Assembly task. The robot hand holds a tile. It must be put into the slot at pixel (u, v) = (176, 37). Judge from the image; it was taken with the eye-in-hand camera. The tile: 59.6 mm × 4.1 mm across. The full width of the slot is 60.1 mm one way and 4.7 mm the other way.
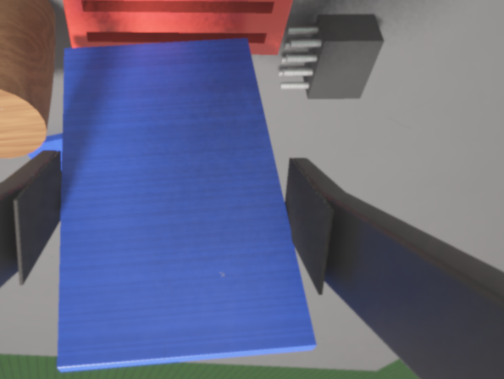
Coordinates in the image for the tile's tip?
(156, 47)
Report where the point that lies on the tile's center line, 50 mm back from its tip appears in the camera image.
(169, 176)
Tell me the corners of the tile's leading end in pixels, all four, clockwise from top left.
(64, 47), (247, 37), (245, 46), (66, 57)
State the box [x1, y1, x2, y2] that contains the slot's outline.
[86, 31, 267, 43]
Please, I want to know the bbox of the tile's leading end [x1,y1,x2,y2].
[64, 37, 247, 57]
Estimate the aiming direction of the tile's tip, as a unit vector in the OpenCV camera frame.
[-0.09, -0.86, 0.51]
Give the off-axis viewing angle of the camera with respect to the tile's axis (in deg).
45°
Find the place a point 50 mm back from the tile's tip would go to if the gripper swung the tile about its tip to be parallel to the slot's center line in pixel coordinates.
(155, 178)
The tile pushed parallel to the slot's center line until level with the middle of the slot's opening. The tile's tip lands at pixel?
(156, 34)
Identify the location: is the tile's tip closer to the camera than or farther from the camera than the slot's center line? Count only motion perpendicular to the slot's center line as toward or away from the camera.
closer
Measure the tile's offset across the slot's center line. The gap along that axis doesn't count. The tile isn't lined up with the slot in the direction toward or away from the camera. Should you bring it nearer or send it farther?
Farther
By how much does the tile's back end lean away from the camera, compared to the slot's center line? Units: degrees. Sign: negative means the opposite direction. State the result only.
-1
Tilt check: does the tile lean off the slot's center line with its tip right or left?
left
